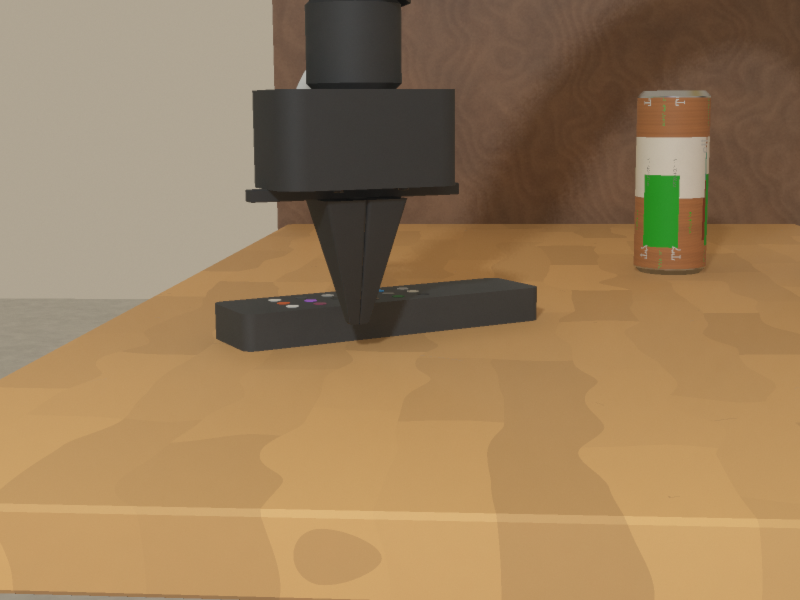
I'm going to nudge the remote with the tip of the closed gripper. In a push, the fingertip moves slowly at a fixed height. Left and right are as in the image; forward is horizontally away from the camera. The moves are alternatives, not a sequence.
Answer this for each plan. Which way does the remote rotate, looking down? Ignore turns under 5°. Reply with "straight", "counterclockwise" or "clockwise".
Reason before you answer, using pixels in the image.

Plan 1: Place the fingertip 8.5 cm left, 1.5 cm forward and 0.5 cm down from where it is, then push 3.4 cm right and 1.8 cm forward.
Center of mass: [382, 311]
Path: [194, 330] to [264, 323]
The line of the push goes through the center of mass.
That leaves almost no lever to turn it.
Answer: straight

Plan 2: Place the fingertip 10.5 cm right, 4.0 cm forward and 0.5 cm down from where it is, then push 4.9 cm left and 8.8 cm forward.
Center of mass: [382, 311]
Path: [554, 317] to [457, 293]
Looking along the push, its line passes 6.9 cm right of the center of mass.
Pushing on the right turns it counterclockwise.
Answer: counterclockwise
